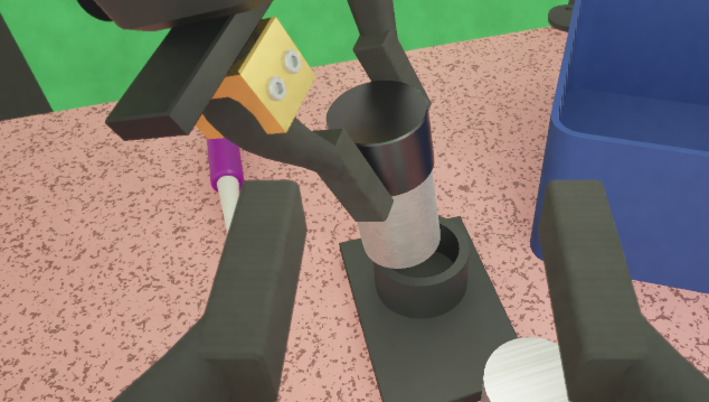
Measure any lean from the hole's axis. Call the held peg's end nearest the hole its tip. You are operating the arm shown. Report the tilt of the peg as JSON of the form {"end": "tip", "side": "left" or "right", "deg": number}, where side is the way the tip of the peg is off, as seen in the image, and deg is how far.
{"end": "tip", "side": "right", "deg": 5}
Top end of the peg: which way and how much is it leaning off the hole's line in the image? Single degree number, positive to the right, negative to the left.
-5°
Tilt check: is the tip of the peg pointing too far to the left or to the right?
right
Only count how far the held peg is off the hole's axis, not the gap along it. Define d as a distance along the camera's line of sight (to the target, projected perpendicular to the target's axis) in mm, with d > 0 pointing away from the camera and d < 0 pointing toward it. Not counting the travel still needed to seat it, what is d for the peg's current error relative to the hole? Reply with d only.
-1
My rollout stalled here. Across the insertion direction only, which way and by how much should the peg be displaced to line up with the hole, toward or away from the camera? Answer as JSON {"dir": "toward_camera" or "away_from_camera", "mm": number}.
{"dir": "away_from_camera", "mm": 1}
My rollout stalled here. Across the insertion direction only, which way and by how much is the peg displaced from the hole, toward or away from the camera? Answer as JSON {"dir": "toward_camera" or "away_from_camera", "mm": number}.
{"dir": "toward_camera", "mm": 1}
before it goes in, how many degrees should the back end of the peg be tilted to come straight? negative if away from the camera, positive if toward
-2°
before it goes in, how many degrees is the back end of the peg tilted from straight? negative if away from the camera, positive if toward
+2°
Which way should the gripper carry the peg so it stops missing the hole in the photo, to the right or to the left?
It should carry it to the right.
